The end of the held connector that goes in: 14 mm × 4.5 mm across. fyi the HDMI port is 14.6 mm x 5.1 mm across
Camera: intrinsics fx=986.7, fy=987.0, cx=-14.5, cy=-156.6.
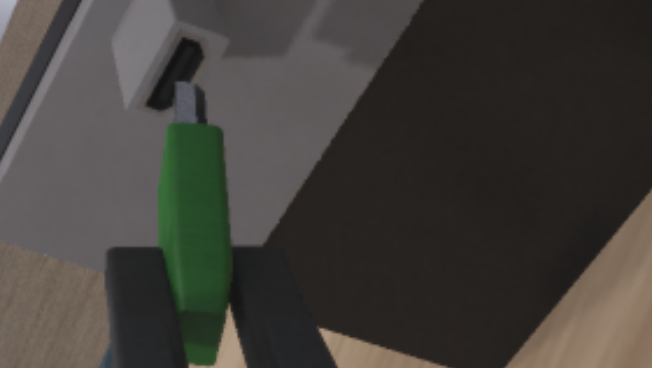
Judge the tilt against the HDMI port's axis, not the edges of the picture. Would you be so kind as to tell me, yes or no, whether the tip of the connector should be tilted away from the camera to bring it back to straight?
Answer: Yes

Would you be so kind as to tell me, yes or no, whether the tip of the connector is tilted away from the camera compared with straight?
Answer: No

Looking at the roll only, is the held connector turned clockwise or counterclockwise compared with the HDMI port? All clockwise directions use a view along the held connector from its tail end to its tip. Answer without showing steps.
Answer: Counterclockwise
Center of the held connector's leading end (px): (187, 109)
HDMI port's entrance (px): (177, 76)
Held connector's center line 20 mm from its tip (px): (192, 227)
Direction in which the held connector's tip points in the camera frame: [0.12, -0.62, 0.78]
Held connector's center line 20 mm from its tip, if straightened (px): (214, 201)
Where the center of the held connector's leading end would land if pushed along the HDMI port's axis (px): (177, 76)
